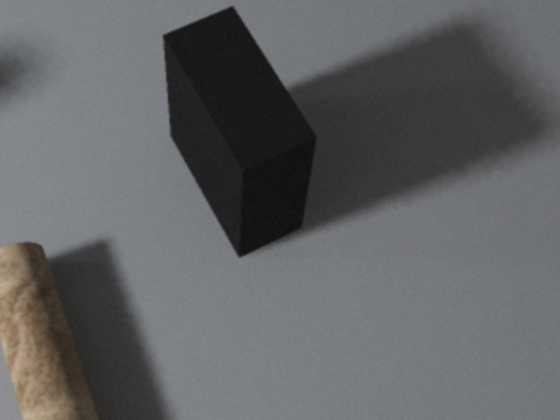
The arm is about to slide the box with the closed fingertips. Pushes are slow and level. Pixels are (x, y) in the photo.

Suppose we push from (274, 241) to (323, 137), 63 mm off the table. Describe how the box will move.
It slides, and turns counterclockwise by about 40° (seen from above).
